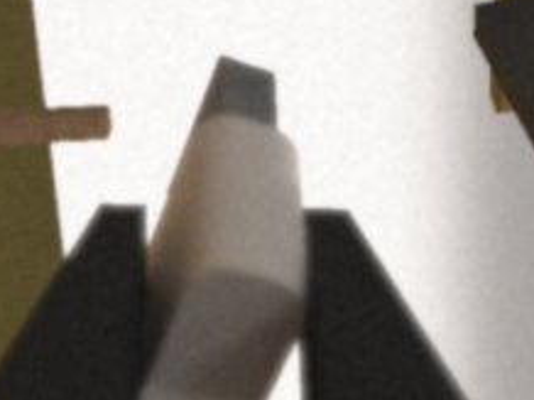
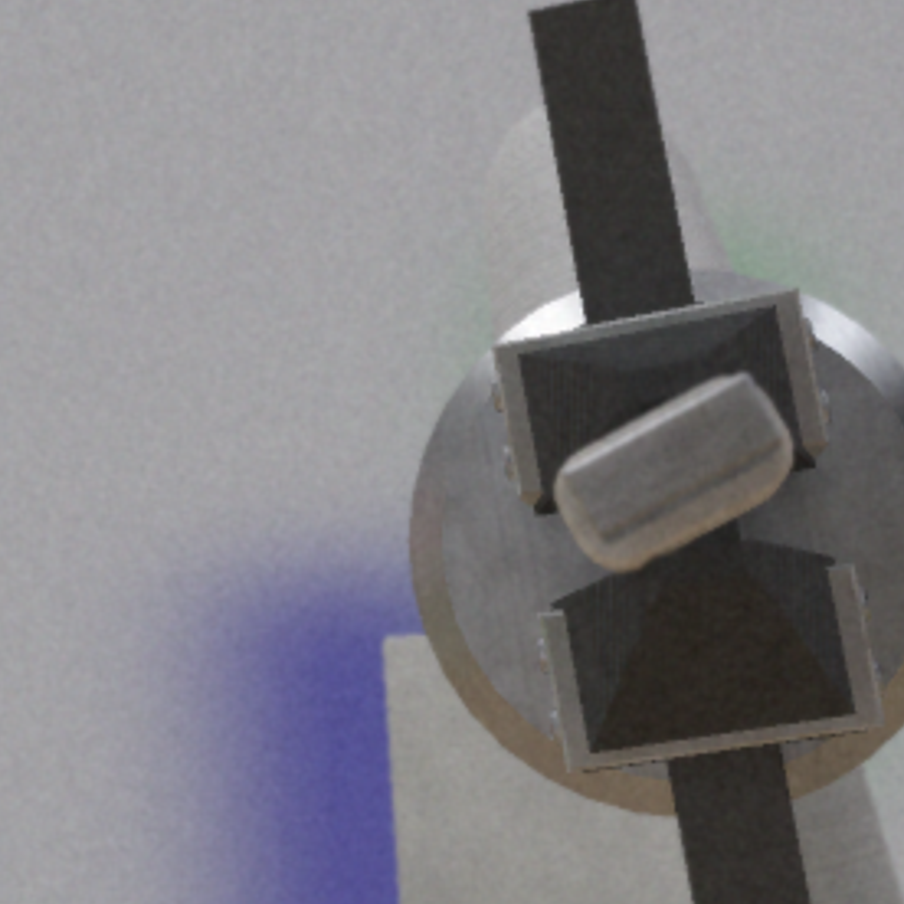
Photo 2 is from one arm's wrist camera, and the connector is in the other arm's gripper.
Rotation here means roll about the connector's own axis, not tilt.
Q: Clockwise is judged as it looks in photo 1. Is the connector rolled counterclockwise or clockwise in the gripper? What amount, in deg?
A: clockwise, 19°
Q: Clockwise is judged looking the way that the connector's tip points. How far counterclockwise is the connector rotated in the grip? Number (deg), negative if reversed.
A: -19
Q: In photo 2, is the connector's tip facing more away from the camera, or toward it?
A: toward
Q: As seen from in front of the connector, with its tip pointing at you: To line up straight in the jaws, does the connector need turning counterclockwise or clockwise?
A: clockwise
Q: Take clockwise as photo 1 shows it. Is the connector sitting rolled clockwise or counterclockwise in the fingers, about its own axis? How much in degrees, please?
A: clockwise, 19°
